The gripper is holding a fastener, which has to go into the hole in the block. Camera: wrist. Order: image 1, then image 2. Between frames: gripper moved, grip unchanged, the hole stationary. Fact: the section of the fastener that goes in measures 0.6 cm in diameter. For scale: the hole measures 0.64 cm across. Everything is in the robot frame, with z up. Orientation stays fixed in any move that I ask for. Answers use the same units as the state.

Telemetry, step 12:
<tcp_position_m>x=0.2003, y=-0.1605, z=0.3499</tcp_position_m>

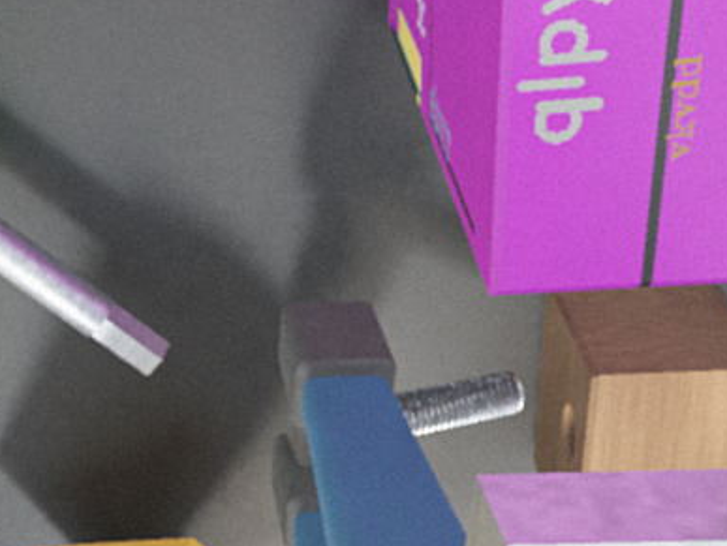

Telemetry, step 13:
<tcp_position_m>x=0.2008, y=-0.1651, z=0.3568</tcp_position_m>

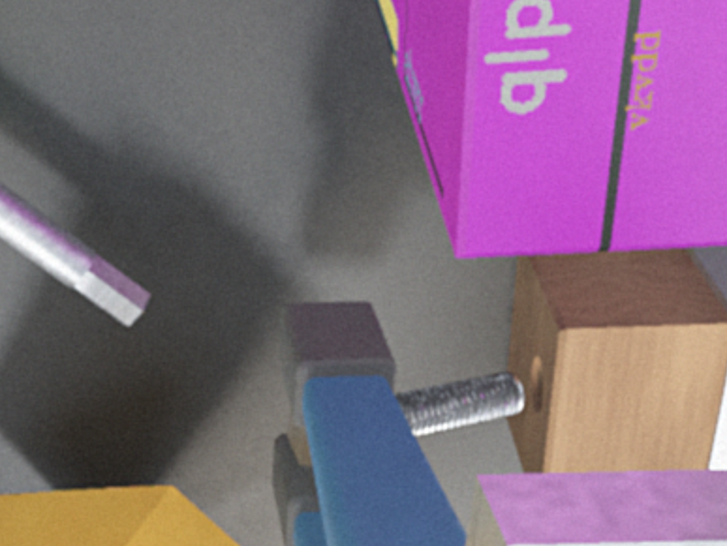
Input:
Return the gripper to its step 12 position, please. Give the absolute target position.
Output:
x=0.2003, y=-0.1605, z=0.3499
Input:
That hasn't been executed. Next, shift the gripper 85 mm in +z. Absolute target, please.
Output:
x=0.2008, y=-0.1651, z=0.4418
